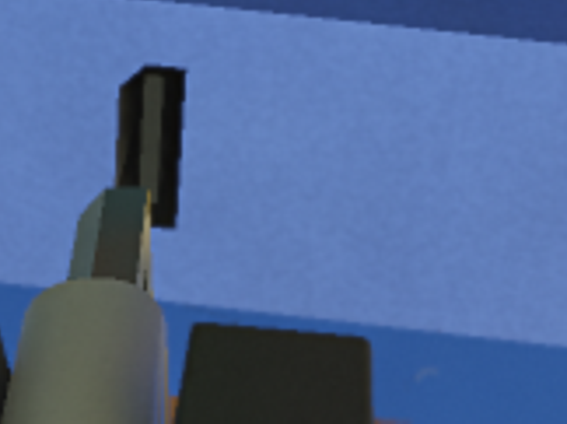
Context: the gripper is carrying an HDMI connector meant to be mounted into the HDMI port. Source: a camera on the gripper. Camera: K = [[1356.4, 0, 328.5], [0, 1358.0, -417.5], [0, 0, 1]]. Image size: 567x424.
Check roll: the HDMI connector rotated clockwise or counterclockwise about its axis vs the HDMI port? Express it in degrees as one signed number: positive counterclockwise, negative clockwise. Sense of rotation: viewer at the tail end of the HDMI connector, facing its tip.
5
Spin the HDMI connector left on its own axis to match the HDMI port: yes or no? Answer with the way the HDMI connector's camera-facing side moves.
no
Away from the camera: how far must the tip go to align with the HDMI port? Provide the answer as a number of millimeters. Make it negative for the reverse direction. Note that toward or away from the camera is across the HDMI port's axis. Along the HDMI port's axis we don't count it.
-1.1
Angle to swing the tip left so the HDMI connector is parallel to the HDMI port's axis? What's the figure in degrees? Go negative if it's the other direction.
-5
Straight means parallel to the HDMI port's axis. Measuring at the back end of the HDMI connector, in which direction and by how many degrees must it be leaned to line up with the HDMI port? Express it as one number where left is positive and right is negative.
+5°
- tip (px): [118, 272]
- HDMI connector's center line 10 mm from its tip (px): [98, 408]
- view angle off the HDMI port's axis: 42 degrees
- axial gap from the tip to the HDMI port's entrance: 10.3 mm
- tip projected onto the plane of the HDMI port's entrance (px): [147, 159]
